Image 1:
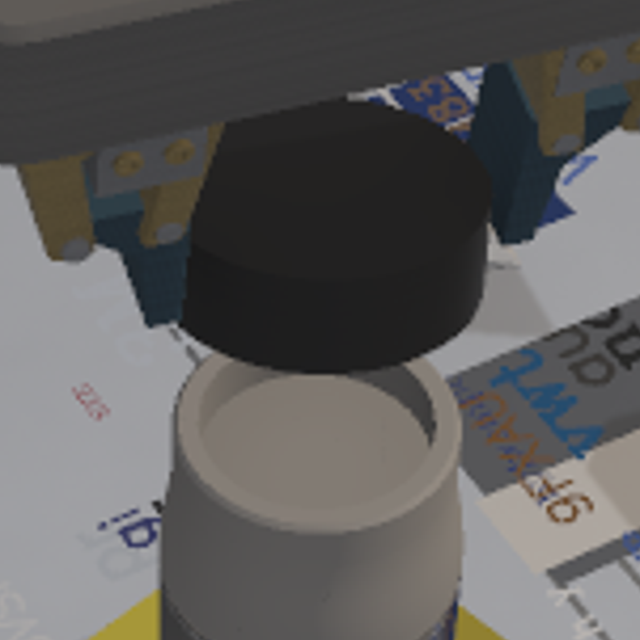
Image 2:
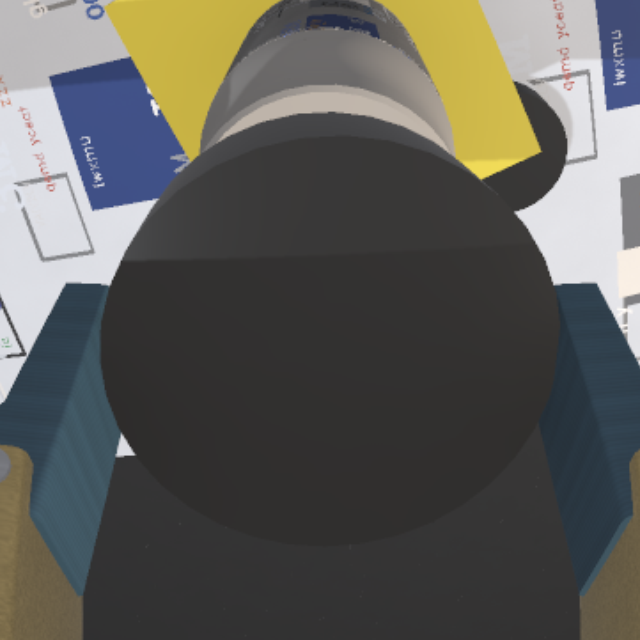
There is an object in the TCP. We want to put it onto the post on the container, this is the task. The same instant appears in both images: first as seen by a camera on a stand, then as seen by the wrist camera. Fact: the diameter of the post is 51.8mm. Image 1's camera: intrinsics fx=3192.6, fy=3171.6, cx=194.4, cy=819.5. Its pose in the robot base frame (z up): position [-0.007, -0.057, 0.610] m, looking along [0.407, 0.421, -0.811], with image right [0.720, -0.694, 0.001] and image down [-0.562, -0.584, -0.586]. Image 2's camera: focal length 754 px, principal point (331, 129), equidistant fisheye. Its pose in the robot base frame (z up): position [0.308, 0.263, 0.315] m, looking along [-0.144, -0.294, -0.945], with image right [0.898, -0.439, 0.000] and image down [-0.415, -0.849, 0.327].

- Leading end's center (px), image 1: (318, 279)
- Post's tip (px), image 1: (316, 420)
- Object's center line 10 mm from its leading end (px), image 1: (320, 229)
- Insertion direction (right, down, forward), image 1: [0.00, 0.59, 0.81]
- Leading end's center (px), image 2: (325, 308)
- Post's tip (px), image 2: (326, 222)
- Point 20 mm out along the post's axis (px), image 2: (325, 277)
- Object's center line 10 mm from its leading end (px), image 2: (329, 337)
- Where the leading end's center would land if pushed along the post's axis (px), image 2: (326, 210)
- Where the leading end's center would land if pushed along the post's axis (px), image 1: (312, 411)
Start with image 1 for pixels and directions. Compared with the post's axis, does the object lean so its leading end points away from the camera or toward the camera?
Toward
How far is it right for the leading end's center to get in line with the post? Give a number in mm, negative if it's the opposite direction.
+1
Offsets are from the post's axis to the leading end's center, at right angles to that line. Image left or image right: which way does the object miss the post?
Image left
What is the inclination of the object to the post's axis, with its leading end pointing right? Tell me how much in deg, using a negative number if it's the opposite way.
0
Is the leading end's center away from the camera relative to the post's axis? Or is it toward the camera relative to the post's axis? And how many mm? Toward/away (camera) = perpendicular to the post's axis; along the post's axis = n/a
Away, 2 mm
